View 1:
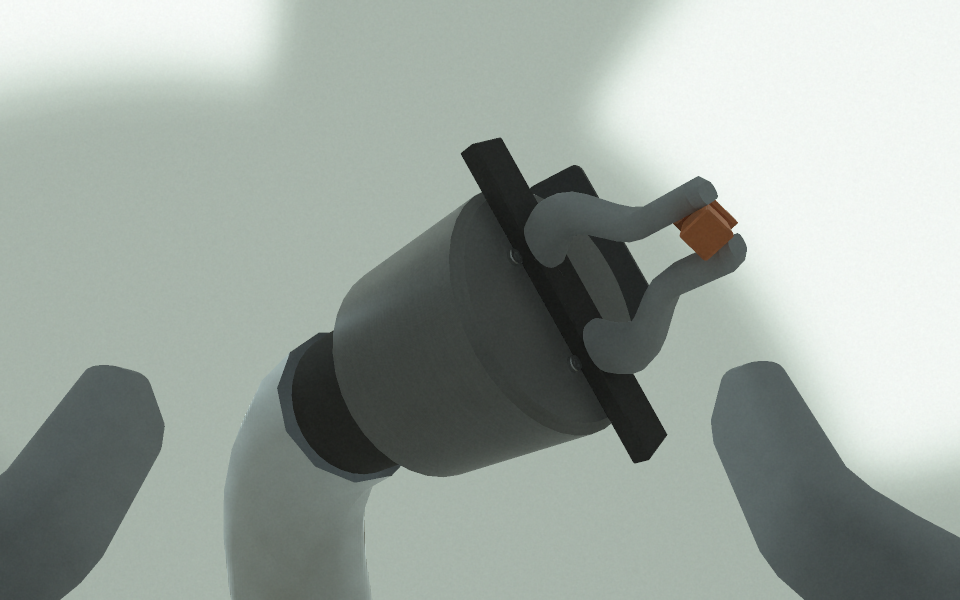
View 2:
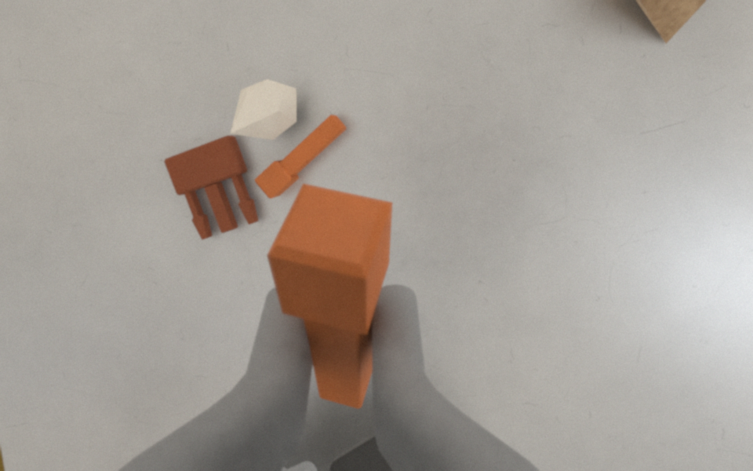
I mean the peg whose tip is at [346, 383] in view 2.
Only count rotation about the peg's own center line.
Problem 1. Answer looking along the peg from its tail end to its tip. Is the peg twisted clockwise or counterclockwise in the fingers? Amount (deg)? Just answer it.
clockwise, 16°
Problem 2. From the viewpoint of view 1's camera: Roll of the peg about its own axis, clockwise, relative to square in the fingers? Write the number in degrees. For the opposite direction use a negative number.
-16
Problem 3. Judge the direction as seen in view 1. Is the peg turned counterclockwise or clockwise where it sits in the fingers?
counterclockwise
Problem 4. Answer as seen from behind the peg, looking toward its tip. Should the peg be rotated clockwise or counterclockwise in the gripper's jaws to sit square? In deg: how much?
counterclockwise, 16°
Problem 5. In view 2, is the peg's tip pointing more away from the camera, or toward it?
away
